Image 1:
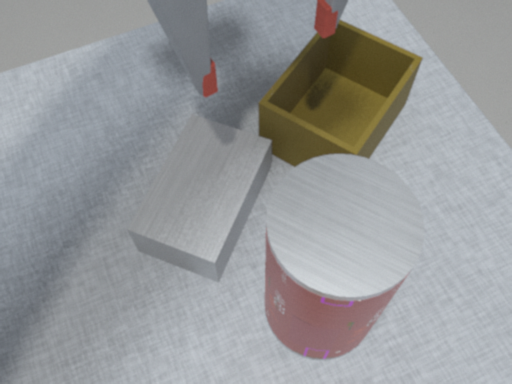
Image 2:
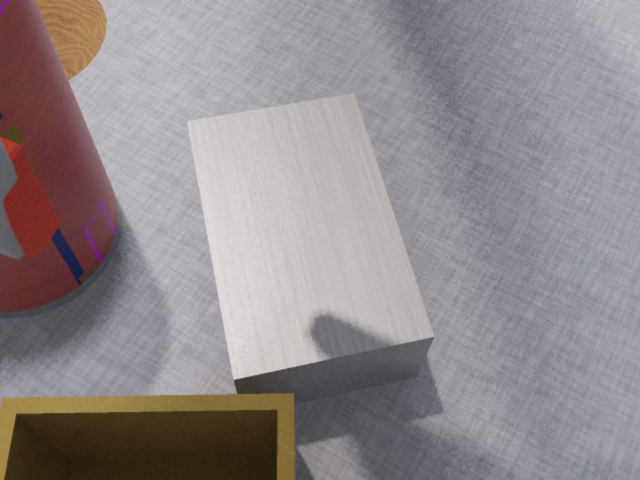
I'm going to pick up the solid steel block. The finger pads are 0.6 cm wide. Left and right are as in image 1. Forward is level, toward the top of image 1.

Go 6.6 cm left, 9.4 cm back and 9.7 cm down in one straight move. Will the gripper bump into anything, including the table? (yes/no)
no
